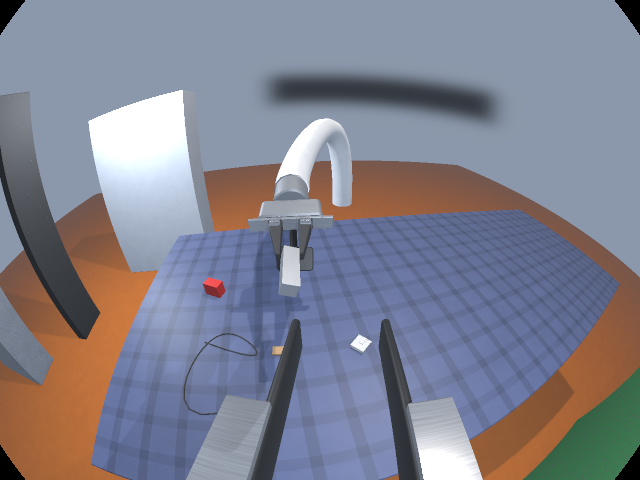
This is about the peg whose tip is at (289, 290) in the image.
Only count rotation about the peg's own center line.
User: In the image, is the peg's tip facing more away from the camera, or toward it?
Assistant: Toward
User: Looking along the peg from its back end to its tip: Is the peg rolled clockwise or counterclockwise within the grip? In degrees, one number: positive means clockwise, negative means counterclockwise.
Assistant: -17
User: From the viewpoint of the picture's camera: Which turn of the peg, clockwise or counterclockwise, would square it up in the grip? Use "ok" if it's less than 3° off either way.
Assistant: Counterclockwise
